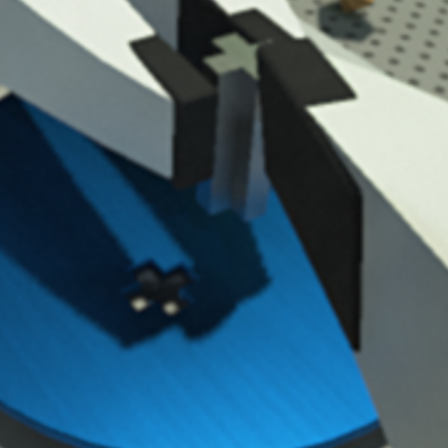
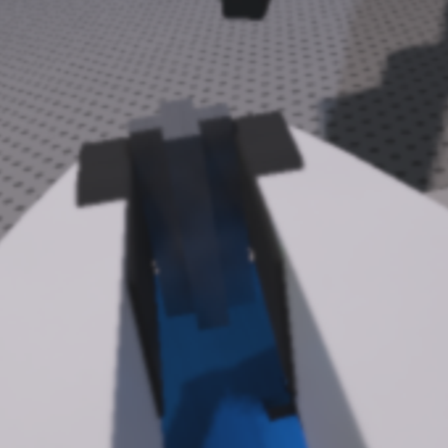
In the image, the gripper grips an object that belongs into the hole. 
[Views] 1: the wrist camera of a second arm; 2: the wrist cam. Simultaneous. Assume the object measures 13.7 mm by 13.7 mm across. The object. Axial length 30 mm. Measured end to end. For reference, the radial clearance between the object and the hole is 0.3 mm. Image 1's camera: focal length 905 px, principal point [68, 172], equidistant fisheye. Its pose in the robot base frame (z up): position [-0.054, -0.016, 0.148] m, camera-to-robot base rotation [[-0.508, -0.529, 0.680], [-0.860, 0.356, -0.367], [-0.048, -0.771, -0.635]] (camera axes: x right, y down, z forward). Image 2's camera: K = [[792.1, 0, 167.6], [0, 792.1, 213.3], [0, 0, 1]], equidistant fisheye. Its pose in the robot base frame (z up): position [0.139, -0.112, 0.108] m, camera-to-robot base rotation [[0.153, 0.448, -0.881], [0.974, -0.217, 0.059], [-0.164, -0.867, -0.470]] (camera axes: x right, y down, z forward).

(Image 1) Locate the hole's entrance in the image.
[160, 284]

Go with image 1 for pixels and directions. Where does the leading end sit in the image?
[234, 195]

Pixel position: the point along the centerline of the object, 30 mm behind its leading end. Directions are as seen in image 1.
[246, 57]

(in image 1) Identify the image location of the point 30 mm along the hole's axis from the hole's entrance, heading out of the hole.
[164, 166]

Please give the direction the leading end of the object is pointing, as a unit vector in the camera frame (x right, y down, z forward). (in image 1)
[0.05, 0.77, 0.64]

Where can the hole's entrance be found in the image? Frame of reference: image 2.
[308, 398]

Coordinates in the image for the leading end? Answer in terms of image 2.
[210, 301]

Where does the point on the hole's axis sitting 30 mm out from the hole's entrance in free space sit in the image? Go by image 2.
[295, 243]

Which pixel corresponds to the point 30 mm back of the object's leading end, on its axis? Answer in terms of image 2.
[178, 119]

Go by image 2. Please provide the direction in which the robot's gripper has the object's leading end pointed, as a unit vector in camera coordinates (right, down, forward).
[0.16, 0.87, 0.47]

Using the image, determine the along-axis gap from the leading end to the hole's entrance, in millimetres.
20.3 mm

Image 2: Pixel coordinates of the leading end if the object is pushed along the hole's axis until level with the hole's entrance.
[226, 399]

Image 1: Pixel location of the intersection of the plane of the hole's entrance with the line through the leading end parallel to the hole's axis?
[227, 272]

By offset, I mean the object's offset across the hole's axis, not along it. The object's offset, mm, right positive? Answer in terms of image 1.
13.0 mm

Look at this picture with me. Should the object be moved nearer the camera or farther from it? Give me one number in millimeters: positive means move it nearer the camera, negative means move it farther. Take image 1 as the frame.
+4.6 mm

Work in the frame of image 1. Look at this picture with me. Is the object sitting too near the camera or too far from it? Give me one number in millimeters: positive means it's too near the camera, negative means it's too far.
-4.6 mm

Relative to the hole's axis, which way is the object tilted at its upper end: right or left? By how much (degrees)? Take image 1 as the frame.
0°

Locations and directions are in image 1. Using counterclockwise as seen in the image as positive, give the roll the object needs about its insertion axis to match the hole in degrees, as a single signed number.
6

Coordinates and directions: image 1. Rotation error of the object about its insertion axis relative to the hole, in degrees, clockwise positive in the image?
+6
